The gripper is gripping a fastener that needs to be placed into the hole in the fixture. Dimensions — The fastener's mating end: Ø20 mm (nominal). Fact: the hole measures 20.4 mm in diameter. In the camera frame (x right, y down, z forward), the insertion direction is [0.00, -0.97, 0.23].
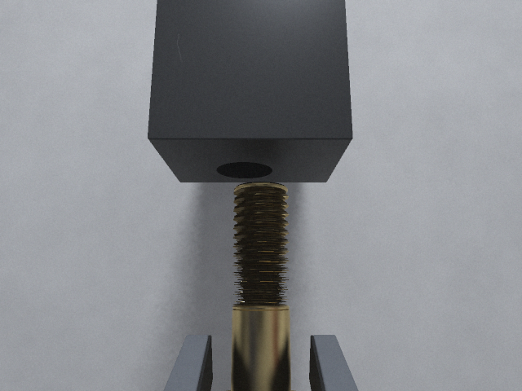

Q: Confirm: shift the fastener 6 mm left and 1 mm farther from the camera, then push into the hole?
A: Yes. It's already straight, so go ahead.
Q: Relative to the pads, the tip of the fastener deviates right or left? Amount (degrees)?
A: 0°
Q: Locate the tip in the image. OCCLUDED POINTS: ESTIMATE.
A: (261, 188)
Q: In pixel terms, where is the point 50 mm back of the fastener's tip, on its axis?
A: (261, 335)
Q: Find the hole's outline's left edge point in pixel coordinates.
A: (216, 170)
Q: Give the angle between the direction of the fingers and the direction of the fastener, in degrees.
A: 62°
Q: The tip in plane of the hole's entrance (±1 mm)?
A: No
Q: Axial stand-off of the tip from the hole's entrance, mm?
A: 7 mm
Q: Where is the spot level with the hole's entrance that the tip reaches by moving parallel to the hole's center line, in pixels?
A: (261, 169)
